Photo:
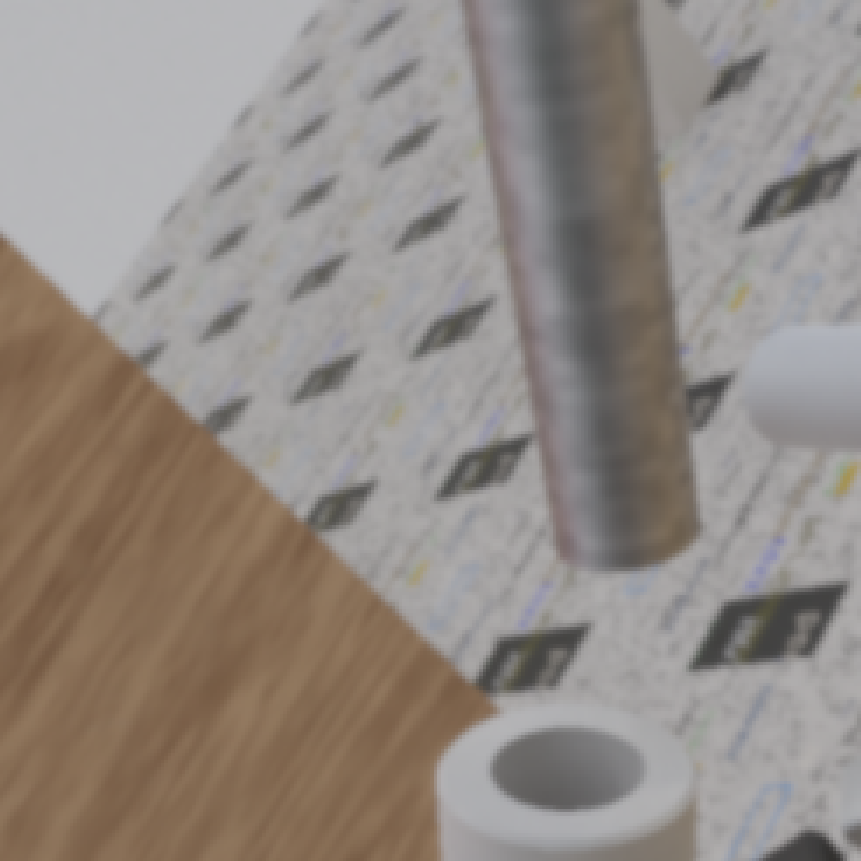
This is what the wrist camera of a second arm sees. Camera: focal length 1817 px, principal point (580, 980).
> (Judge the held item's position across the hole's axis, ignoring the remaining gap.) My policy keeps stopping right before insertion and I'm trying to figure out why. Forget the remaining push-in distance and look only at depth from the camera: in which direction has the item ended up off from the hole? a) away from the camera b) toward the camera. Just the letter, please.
a
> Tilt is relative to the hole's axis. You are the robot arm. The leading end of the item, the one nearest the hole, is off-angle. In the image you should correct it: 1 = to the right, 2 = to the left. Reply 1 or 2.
2
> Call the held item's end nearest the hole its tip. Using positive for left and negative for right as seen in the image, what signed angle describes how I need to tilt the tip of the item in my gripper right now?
8°
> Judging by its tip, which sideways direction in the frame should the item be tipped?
Left
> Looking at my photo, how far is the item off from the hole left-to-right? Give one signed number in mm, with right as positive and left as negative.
+3.3 mm
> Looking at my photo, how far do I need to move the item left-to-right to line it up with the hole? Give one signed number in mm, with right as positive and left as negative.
-3.3 mm
